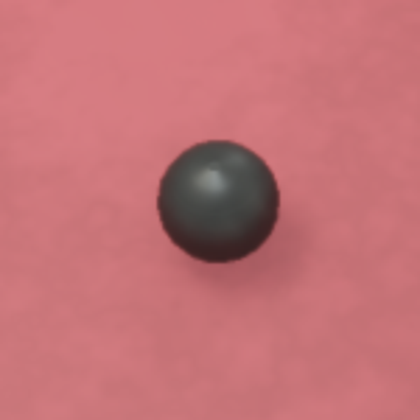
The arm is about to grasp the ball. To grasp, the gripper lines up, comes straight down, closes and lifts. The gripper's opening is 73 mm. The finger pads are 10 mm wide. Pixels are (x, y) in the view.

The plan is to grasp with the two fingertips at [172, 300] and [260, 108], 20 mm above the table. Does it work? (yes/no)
yes
